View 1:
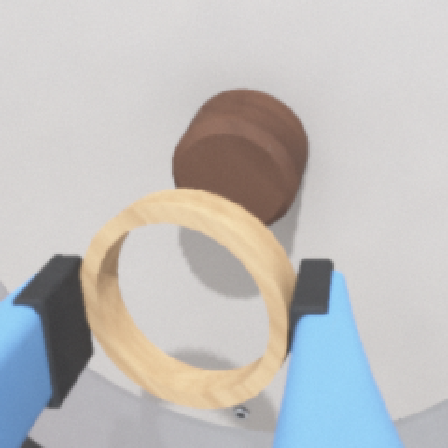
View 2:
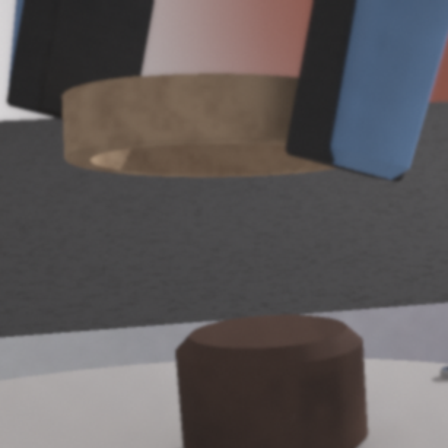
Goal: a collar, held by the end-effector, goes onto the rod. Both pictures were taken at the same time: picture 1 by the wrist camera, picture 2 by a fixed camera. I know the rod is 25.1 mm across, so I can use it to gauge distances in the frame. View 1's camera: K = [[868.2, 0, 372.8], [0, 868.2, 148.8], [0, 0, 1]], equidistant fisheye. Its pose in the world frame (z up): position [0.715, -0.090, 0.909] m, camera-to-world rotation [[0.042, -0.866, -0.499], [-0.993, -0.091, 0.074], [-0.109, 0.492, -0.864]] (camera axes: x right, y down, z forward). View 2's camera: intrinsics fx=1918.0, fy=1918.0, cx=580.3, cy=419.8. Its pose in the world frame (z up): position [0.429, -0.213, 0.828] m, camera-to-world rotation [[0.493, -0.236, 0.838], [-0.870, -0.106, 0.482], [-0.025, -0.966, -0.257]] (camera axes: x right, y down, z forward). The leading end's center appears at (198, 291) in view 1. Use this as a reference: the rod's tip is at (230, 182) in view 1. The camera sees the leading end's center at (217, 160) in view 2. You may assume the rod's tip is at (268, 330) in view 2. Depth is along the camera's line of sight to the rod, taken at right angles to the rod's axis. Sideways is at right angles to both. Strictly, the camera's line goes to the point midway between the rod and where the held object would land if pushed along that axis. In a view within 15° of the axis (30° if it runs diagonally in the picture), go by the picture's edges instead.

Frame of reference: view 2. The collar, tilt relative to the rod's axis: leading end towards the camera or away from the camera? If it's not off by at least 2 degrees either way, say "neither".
Towards

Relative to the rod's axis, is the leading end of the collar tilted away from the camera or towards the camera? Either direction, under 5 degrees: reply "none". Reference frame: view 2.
Towards

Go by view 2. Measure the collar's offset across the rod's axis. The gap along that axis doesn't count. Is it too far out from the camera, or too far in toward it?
Too far in toward the camera, 6 mm.

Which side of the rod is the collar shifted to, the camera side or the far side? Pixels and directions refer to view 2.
The camera side, 6 mm.

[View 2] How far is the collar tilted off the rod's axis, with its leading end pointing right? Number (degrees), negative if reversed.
-2

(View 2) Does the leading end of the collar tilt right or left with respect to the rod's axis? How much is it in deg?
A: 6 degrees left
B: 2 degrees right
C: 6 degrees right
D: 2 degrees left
D

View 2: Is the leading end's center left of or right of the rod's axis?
Left

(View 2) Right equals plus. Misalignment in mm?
-5 mm
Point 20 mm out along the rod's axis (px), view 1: (202, 244)
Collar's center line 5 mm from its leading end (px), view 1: (186, 304)
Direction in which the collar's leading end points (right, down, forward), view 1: [0.22, -0.29, 0.93]
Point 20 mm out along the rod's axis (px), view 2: (258, 182)
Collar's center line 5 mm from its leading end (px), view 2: (216, 121)
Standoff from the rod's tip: 24 mm
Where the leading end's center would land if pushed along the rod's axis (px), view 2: (230, 341)
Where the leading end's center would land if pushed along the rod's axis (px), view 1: (231, 215)

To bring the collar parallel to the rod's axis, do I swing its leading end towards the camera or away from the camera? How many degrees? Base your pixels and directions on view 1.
8 degrees towards

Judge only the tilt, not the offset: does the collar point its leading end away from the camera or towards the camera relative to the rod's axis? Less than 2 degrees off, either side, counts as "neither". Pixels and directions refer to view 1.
Away
